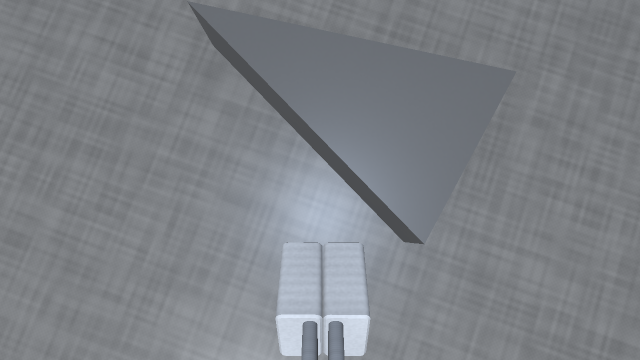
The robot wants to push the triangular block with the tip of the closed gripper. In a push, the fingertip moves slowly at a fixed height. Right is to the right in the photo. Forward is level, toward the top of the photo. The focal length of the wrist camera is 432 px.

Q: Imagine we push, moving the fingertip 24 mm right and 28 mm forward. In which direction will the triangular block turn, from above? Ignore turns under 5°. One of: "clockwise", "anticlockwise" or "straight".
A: anticlockwise

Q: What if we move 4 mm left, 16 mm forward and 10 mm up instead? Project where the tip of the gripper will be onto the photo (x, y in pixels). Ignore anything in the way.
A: (305, 197)

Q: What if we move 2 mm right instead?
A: (328, 263)

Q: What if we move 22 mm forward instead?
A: (322, 179)
